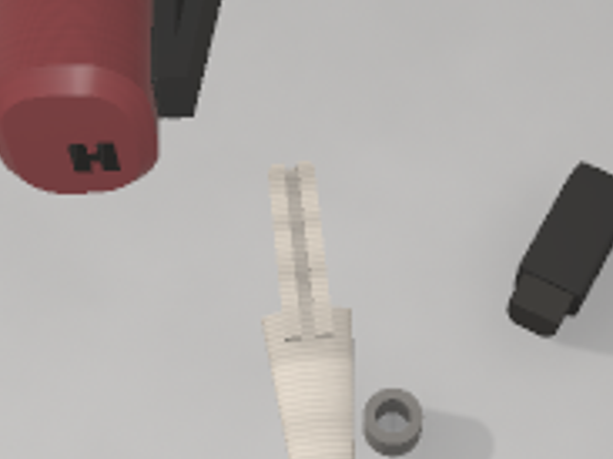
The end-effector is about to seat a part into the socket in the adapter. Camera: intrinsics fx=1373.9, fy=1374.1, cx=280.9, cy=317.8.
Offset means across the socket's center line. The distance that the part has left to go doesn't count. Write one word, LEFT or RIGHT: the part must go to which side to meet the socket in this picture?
LEFT

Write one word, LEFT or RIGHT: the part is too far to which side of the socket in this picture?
RIGHT

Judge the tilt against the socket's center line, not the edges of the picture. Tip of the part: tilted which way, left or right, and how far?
4° to the left

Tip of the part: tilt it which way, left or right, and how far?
4° to the right

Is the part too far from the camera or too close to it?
Too close to the camera, by 7.0 mm.

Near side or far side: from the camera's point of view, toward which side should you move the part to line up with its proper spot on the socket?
Far side

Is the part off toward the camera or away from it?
toward

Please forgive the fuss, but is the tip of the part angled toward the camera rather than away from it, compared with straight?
Yes

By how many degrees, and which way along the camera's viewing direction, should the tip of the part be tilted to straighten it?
10° away from the camera

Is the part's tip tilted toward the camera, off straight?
Yes.
